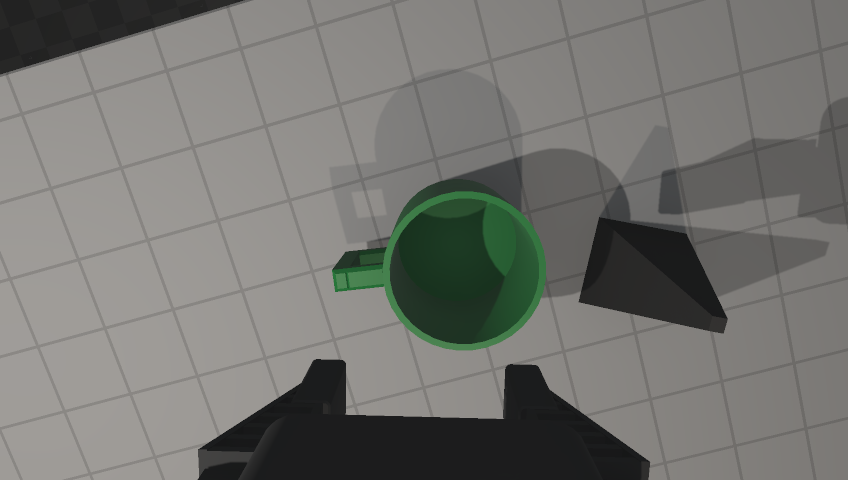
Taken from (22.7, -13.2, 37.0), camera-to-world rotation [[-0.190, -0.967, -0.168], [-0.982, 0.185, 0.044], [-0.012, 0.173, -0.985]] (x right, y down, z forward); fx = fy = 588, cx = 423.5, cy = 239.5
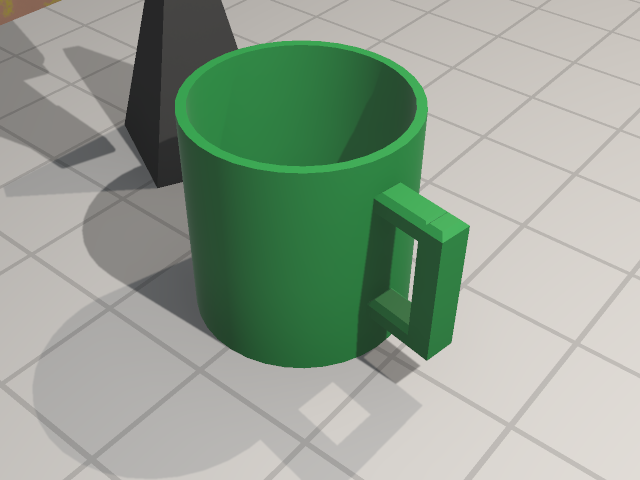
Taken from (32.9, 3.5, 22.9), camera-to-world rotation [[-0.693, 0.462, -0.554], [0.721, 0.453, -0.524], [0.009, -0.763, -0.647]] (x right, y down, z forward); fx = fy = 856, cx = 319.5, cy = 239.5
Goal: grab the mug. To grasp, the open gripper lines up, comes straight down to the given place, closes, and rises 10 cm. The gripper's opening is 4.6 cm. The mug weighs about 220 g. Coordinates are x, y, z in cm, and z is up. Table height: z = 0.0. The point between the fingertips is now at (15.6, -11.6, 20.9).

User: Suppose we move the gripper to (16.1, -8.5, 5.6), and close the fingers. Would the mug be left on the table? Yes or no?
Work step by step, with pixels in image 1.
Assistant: Open fingertips: (328, 273) and (411, 275)
Their height above the table: 5.6 cm
Way in: clear.
The fingers overlap it by 2.8 cm from their tips.
Width at the pads: 3.4 cm
Once gripped, the pads press on it about 5° from head-on.
Weight: about 220 g
Center of mass: (449, 254), 4.6 cm horizontally from the middle of where it's gripped
The pads can hold that.
Answer: No

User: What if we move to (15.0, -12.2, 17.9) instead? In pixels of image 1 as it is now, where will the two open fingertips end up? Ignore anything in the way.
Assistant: (378, 364) and (512, 367)

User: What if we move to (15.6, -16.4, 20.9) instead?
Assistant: (507, 358) and (667, 363)
